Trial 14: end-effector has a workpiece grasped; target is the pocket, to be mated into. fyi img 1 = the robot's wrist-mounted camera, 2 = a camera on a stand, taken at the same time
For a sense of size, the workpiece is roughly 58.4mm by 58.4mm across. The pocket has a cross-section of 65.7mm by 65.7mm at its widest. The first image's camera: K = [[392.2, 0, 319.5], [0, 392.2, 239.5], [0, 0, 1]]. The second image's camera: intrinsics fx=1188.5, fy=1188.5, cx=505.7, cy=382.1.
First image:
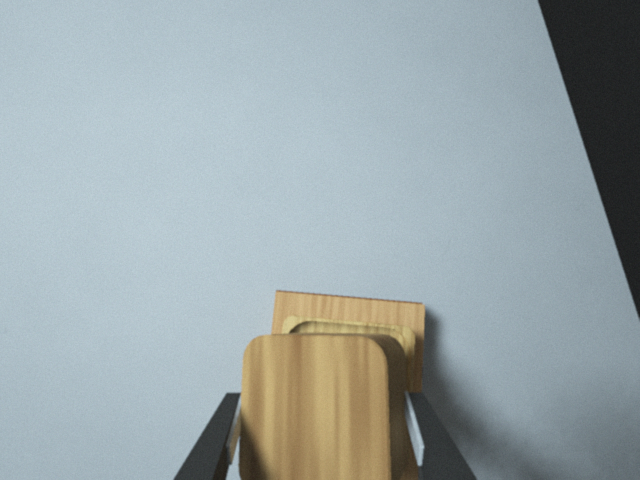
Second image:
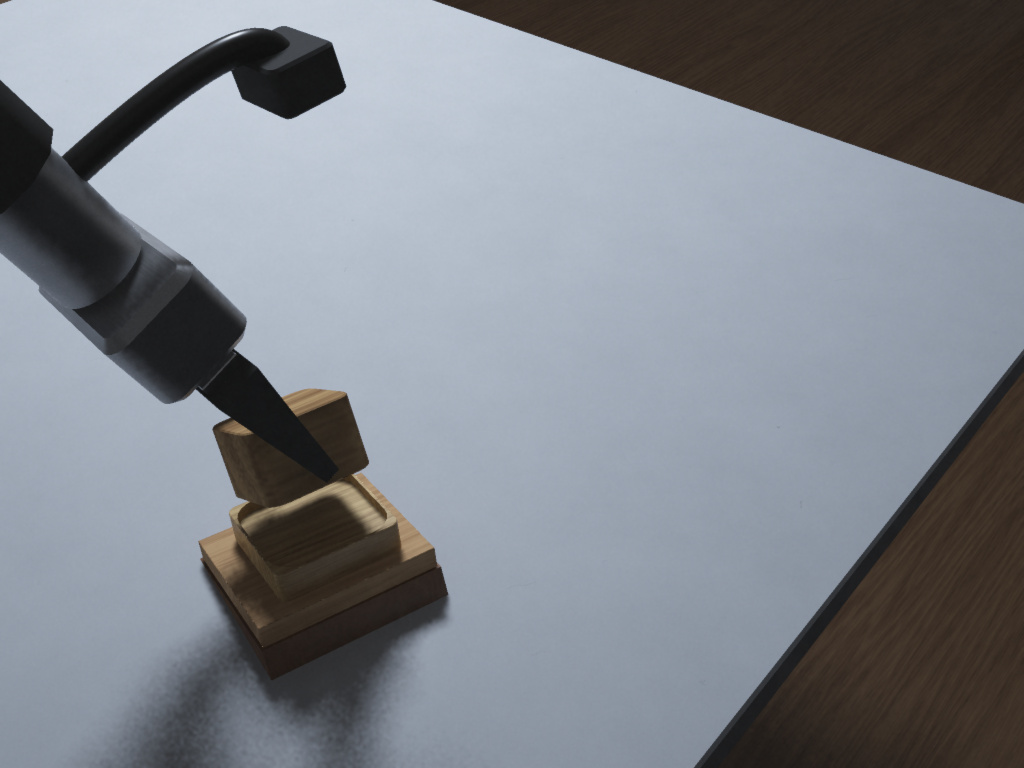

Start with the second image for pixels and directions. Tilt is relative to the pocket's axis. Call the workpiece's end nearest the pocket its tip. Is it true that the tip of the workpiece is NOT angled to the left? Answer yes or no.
yes

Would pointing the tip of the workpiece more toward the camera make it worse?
Yes

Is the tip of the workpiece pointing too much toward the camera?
Yes

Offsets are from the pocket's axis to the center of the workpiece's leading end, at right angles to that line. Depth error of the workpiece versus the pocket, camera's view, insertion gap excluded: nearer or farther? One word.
farther

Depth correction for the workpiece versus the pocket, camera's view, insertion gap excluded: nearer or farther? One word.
nearer
